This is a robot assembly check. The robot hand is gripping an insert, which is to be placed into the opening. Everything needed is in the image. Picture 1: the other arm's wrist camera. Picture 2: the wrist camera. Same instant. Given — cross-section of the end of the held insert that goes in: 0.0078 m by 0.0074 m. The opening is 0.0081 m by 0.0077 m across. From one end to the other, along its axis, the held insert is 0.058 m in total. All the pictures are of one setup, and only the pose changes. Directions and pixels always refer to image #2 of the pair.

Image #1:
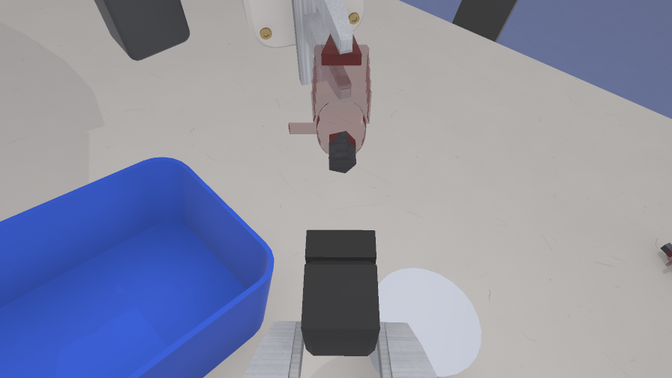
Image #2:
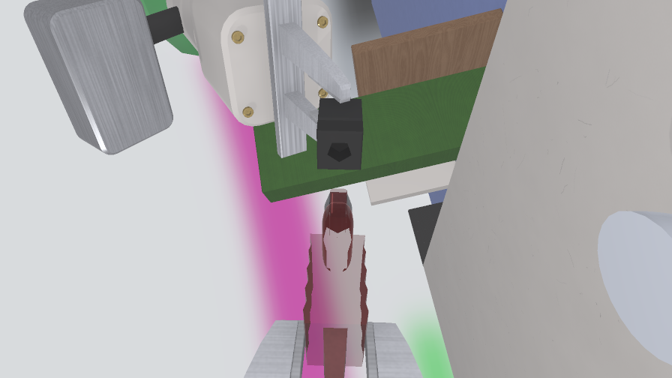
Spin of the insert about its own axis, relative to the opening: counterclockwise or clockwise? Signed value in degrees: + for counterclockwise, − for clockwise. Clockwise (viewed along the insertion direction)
0
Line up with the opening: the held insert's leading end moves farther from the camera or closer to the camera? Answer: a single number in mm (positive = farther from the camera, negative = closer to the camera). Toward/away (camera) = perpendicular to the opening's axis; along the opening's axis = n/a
0.0
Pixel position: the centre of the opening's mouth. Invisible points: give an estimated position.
[339, 151]
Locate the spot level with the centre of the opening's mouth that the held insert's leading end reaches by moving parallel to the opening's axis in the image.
[339, 151]
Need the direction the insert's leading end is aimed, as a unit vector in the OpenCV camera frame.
[0.02, -0.65, 0.76]
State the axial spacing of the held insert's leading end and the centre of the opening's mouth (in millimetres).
24.4 mm

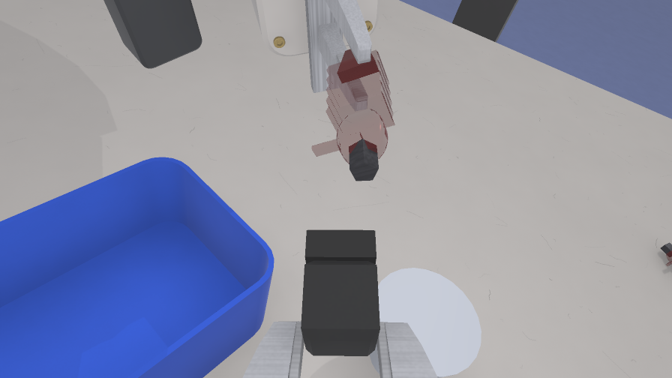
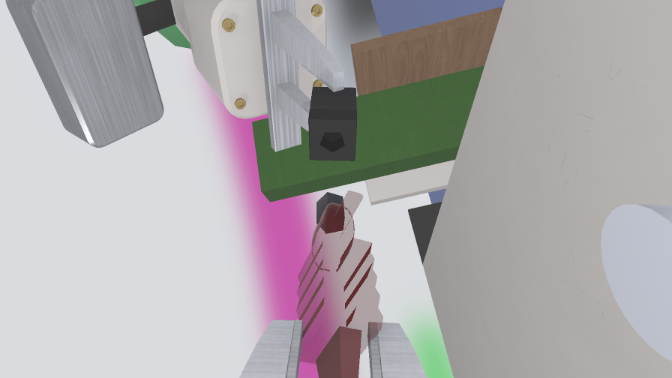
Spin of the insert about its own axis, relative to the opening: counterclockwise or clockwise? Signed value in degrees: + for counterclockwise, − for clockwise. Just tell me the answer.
-21
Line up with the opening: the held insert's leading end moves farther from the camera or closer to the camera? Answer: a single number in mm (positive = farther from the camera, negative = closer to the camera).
-6.2
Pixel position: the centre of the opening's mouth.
[332, 141]
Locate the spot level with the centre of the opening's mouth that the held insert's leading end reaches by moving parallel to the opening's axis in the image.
[332, 157]
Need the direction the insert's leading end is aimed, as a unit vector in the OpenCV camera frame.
[-0.04, -0.64, 0.77]
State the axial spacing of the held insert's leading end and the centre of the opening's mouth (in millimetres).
21.7 mm

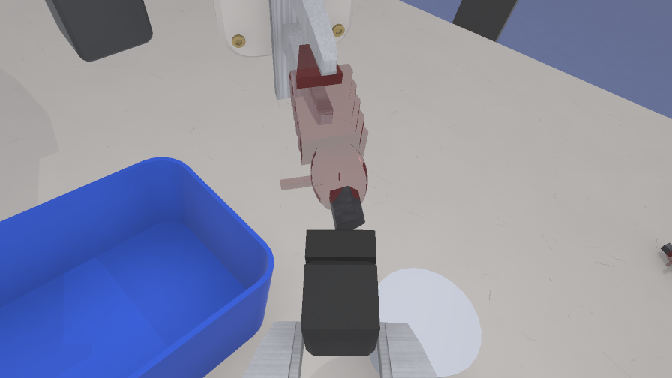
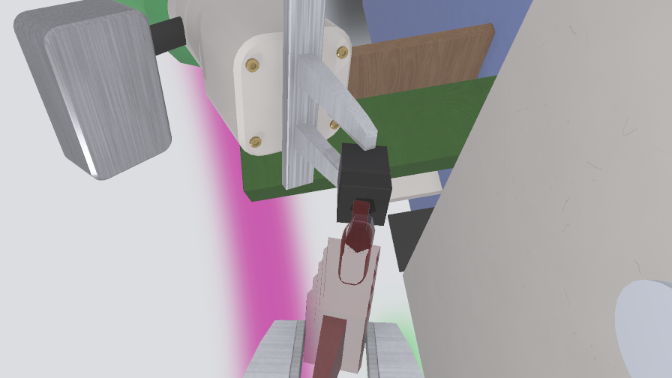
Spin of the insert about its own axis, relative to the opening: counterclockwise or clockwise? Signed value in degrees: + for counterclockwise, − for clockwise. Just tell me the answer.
2
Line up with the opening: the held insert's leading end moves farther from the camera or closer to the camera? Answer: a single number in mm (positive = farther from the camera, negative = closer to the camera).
-2.0
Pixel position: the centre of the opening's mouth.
[363, 206]
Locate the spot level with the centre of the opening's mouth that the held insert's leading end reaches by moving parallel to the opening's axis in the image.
[362, 211]
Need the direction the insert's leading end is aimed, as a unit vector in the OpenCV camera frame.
[0.19, -0.47, 0.86]
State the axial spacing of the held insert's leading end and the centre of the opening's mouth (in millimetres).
5.2 mm

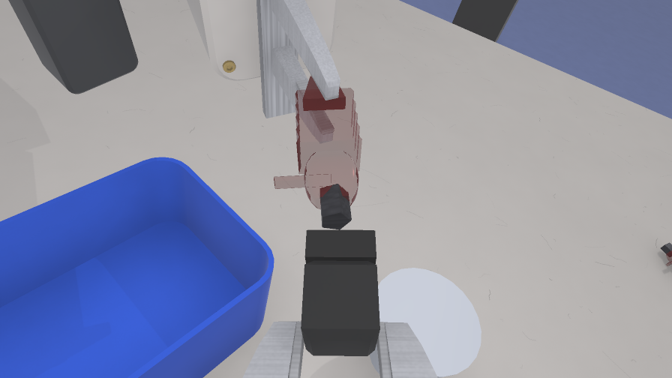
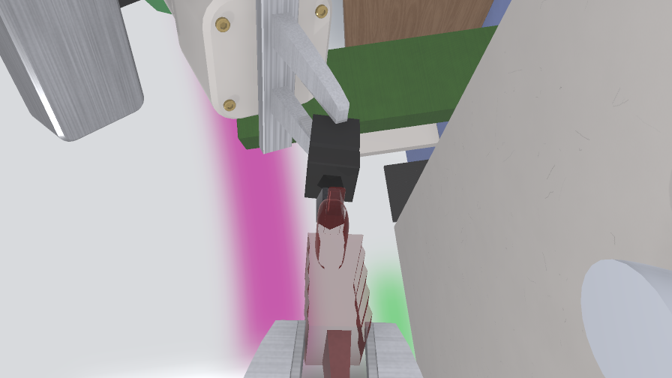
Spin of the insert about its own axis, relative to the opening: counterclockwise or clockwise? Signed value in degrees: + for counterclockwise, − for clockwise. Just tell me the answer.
1
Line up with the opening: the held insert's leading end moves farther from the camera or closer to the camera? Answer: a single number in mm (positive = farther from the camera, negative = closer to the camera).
1.4
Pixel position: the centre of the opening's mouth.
[330, 183]
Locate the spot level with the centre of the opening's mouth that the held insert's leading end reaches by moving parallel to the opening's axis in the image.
[331, 180]
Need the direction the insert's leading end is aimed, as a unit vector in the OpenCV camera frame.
[-0.03, -0.68, 0.74]
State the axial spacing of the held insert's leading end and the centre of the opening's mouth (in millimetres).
6.3 mm

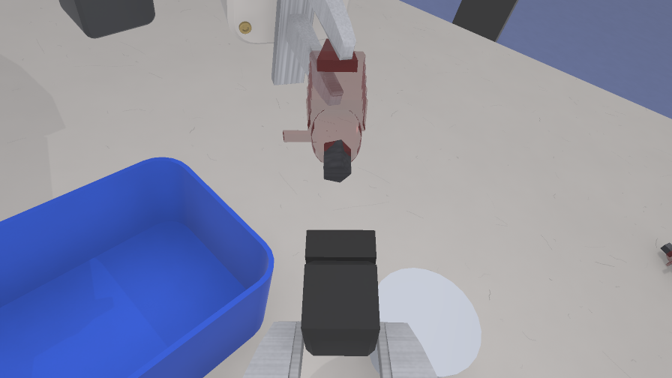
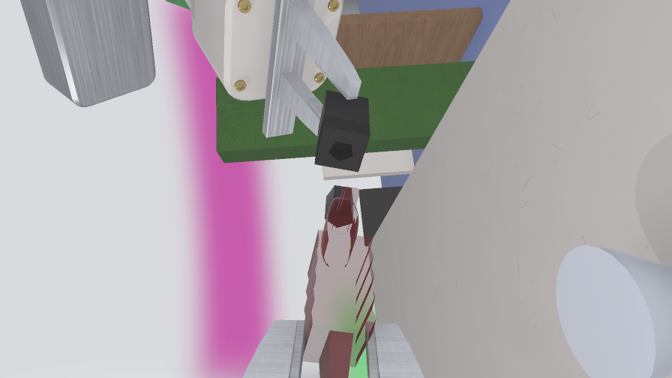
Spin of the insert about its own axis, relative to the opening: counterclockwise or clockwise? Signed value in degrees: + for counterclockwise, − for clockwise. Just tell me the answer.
1
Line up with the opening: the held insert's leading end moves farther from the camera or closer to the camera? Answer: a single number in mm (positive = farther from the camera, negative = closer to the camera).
1.3
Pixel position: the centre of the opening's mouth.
[341, 151]
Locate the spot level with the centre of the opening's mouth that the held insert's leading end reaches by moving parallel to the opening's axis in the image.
[342, 148]
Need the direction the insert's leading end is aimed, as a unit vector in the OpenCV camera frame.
[0.04, -0.69, 0.72]
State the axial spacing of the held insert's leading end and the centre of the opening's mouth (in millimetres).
21.2 mm

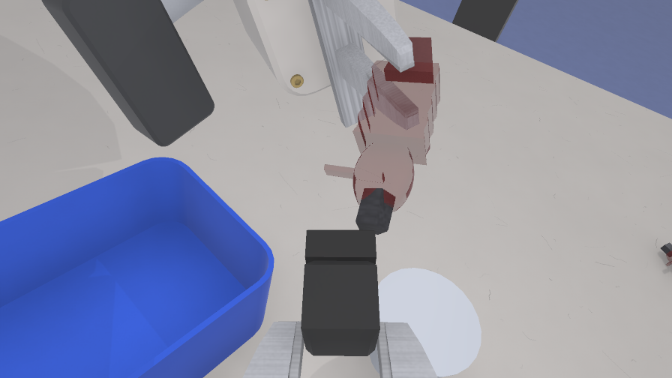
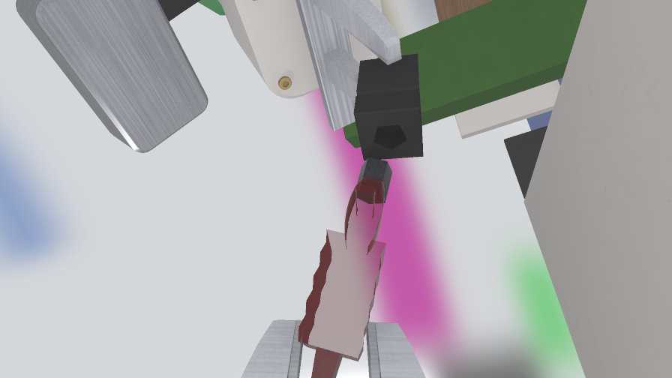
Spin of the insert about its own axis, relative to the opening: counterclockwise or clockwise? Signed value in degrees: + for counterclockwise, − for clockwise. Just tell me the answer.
-11
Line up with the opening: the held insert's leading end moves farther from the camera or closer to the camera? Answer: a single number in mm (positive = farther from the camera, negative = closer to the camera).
-7.4
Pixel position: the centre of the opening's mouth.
[389, 136]
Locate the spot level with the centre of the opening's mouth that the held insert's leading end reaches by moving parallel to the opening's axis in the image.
[377, 158]
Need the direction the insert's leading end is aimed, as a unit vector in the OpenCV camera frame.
[0.26, -0.89, 0.38]
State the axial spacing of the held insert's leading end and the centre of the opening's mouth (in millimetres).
2.3 mm
